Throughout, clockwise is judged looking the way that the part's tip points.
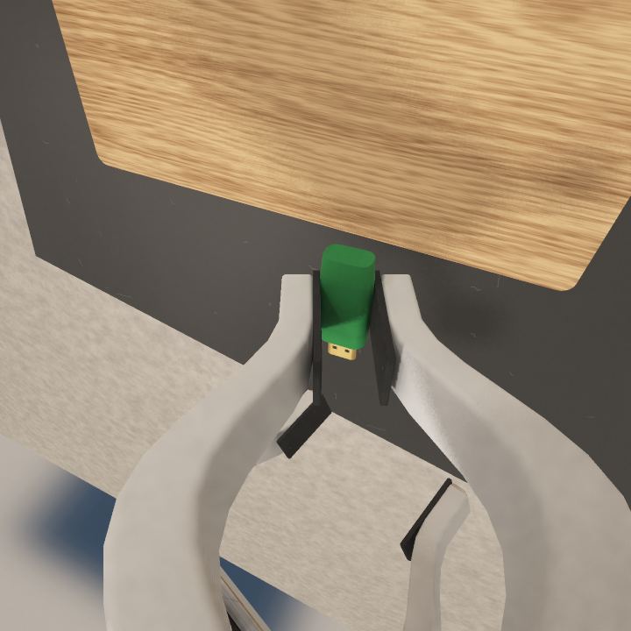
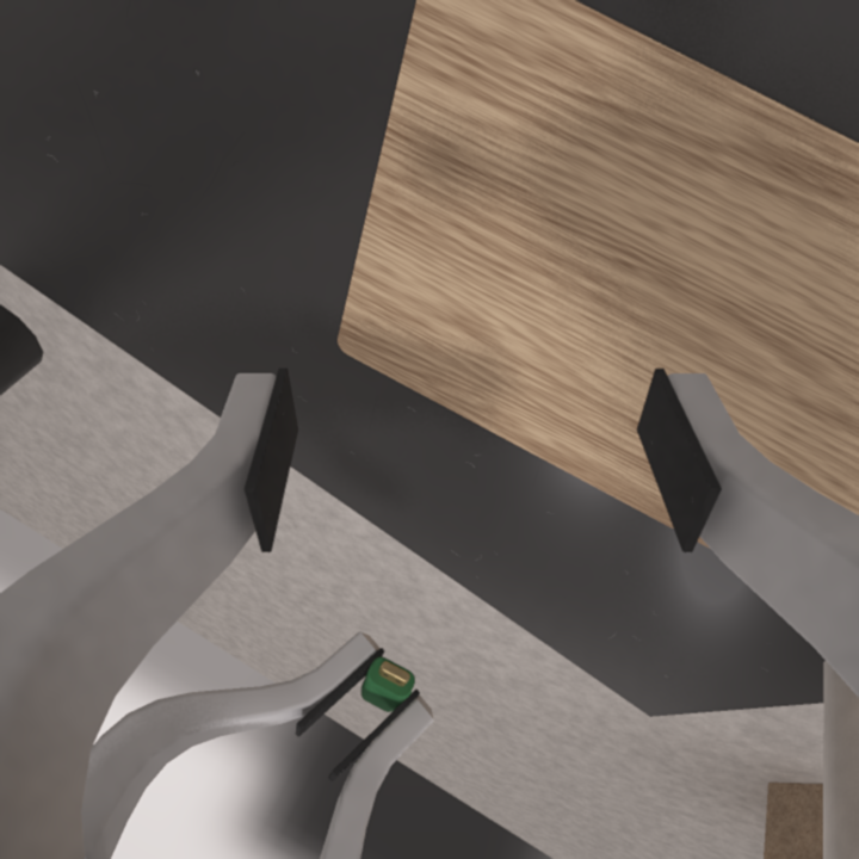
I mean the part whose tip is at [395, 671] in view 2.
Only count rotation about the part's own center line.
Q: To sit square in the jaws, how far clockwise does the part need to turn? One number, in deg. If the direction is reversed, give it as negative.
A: -22
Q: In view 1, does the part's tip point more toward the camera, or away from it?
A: Away
